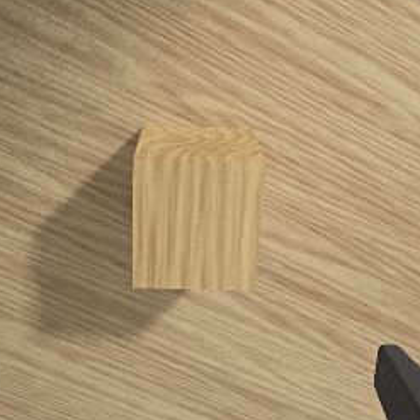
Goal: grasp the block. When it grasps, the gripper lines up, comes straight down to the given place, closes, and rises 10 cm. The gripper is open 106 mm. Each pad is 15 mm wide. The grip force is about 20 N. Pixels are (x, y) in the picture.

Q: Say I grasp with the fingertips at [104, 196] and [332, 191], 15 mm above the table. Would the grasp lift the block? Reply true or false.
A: true
